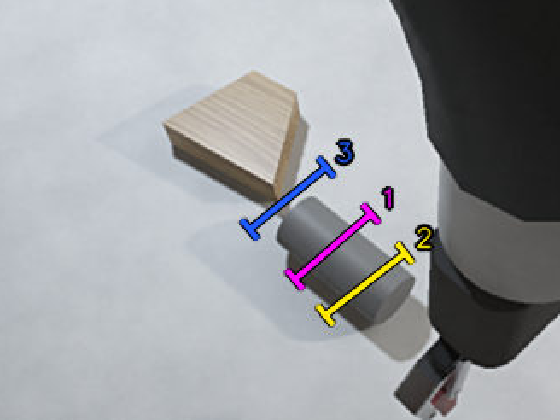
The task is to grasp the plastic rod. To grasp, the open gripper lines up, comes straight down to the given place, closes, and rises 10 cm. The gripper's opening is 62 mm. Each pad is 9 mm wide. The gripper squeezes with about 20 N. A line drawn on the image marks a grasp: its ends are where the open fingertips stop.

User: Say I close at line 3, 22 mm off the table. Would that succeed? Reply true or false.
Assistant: false
